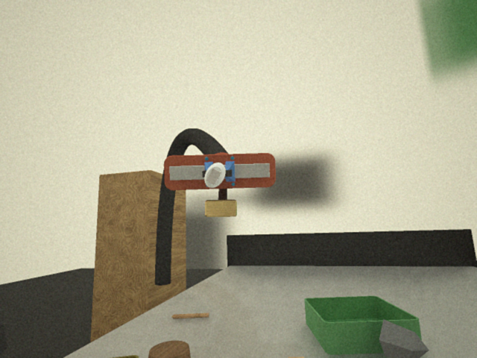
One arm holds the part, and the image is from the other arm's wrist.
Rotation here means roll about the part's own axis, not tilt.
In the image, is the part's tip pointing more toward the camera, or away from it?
toward
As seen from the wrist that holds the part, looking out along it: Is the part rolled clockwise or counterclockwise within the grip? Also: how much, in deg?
30° counterclockwise
